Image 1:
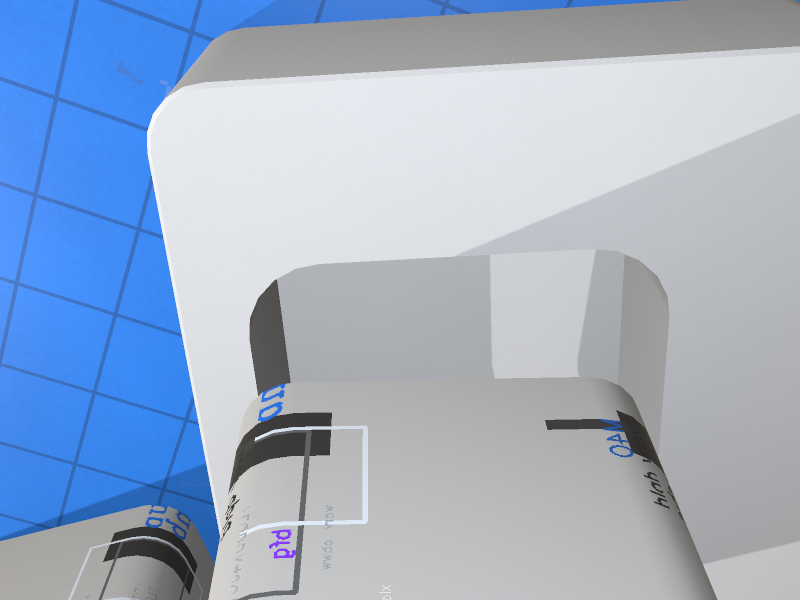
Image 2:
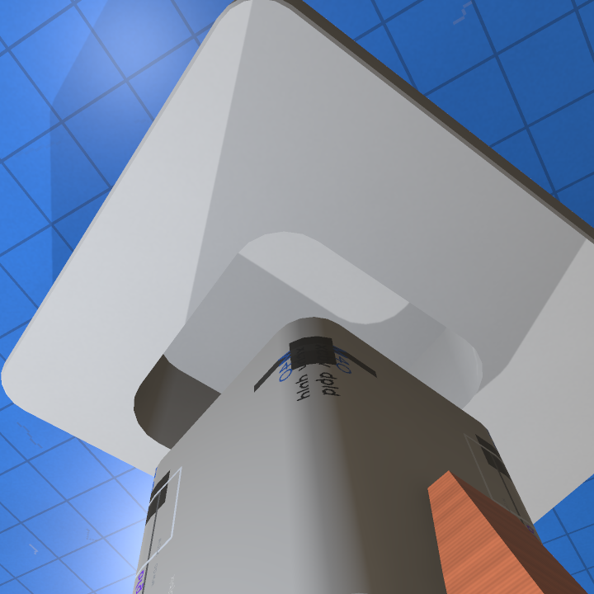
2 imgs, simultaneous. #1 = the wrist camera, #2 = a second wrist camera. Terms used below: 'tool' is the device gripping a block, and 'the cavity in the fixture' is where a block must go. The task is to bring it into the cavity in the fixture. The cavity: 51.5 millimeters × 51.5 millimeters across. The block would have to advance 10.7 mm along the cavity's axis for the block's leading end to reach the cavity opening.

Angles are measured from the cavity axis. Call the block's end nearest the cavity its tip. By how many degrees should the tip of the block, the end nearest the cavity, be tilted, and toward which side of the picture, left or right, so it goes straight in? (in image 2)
3° to the right

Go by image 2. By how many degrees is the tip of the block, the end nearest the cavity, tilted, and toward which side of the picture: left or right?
3° to the left

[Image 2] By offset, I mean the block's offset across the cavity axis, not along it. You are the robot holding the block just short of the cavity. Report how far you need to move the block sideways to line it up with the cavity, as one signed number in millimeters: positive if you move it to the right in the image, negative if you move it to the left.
-2.6 mm

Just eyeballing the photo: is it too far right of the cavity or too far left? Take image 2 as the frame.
It's too far right.

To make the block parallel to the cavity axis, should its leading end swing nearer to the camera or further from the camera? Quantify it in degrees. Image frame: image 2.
0°

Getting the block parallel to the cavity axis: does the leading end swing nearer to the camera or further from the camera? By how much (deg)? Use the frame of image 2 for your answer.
0°

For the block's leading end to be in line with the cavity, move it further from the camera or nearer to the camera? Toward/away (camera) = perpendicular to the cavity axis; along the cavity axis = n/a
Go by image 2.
nearer

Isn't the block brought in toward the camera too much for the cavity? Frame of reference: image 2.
No

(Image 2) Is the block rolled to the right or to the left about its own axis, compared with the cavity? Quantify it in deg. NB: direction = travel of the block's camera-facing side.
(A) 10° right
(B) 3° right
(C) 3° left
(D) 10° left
B

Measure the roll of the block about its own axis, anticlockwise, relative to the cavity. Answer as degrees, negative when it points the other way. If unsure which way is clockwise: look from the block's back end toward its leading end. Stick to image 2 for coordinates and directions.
-3
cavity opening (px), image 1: (462, 436)
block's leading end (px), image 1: (438, 530)
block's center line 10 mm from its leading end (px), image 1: (443, 592)
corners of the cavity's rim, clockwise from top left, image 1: (238, 268), (675, 244), (649, 576), (288, 592)
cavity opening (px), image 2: (305, 393)
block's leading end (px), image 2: (323, 461)
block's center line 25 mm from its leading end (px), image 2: (339, 582)
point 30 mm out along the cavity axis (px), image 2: (308, 516)
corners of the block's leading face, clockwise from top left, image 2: (305, 299), (507, 439), (336, 587), (139, 483)
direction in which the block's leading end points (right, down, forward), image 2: [-0.06, -0.46, 0.89]
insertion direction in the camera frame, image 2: [0.00, -0.46, 0.89]
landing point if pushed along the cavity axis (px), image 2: (321, 423)
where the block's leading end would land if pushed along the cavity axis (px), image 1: (435, 476)

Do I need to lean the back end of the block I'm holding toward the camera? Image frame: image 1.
Yes.

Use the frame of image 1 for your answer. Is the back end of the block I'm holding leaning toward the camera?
No.
